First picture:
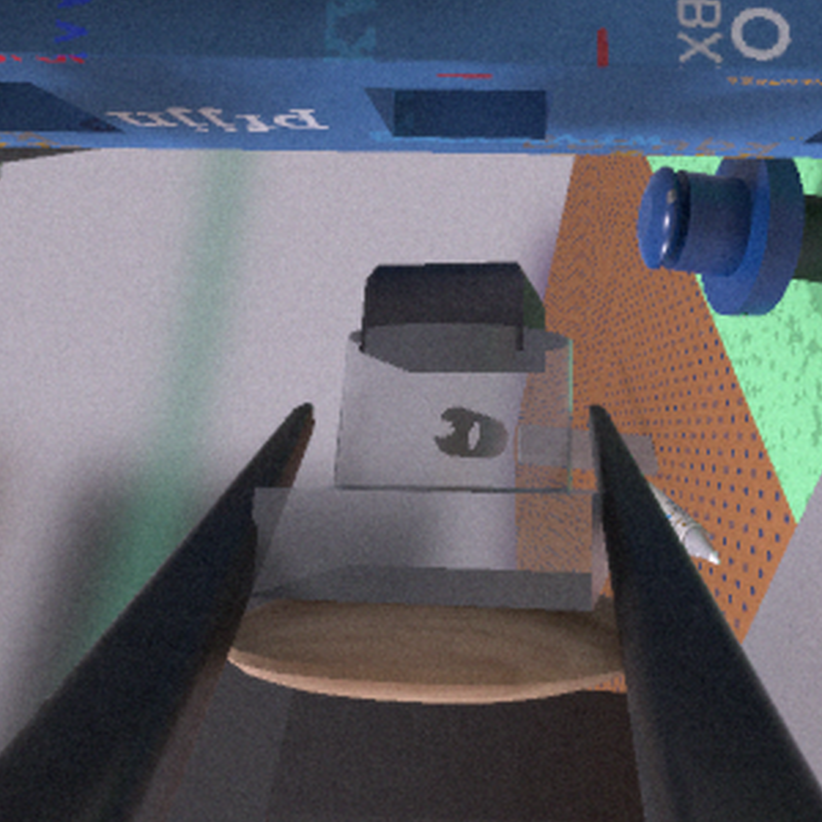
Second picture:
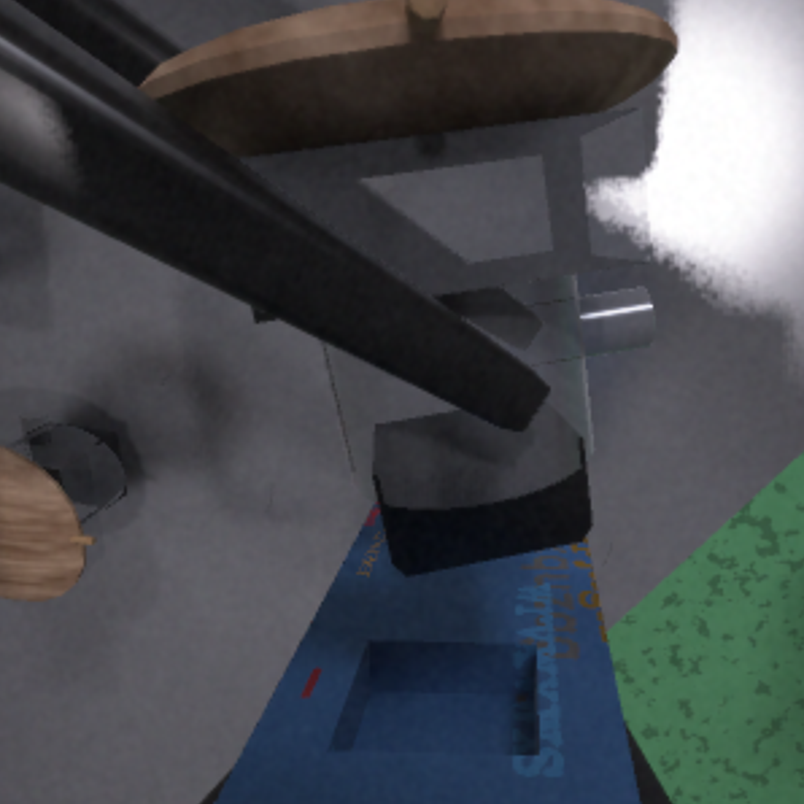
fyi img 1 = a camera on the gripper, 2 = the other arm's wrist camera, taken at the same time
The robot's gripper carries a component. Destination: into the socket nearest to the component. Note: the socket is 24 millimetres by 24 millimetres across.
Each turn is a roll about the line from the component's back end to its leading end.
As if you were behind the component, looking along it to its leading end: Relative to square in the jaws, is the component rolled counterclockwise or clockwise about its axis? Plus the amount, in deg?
counterclockwise, 10 degrees

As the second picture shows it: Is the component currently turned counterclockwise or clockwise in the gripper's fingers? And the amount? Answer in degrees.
counterclockwise, 10 degrees

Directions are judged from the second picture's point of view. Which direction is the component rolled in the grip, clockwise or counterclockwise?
counterclockwise

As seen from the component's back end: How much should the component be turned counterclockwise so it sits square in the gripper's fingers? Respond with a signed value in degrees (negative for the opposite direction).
-10

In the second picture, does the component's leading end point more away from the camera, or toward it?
away
